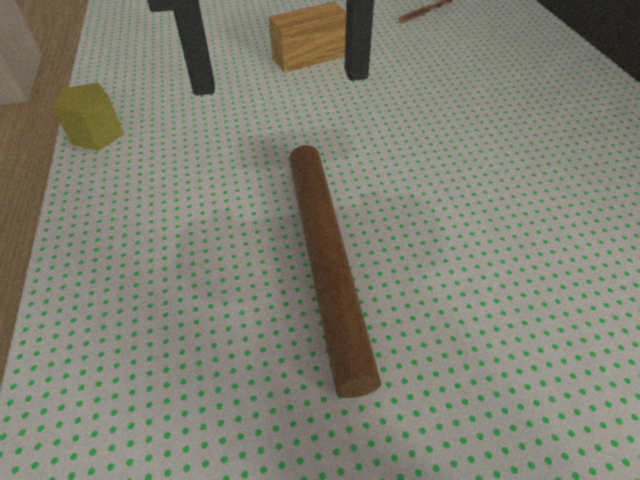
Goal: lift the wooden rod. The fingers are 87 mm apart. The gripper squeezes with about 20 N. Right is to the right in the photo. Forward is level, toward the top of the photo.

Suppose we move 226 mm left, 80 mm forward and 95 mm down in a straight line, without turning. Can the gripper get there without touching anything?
No
